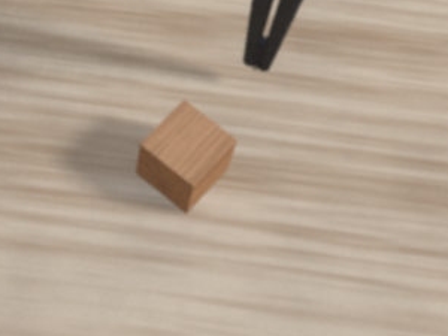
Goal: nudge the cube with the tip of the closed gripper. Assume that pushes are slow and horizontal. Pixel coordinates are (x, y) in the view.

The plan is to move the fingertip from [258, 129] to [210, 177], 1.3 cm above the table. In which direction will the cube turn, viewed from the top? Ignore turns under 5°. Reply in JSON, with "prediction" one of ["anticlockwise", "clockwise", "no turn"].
{"prediction": "clockwise"}
